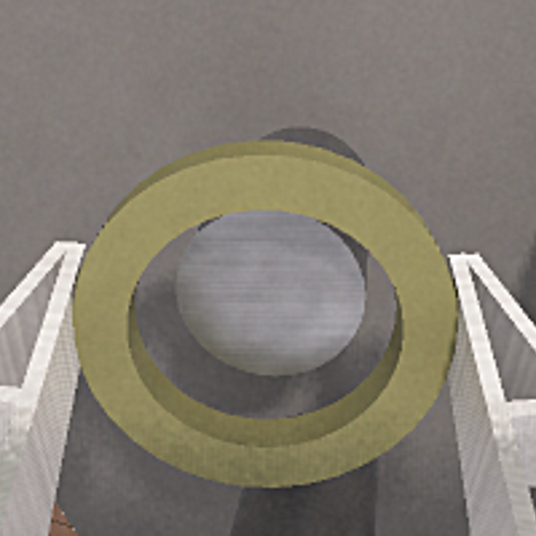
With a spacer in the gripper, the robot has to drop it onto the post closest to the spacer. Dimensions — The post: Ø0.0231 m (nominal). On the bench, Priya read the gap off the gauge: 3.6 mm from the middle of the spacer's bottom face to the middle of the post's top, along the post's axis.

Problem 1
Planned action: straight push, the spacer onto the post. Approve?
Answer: Not yet. Swing the spacer's tail end 7° to the left, pivoting on its leading end. Then guide it straight on.
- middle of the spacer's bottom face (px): [265, 312]
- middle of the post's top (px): [269, 295]
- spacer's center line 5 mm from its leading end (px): [265, 331]
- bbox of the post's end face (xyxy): [175, 207, 364, 375]
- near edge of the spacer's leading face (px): [316, 146]
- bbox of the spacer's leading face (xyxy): [84, 140, 446, 457]
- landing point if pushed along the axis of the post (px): [269, 300]
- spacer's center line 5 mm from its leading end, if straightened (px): [259, 330]
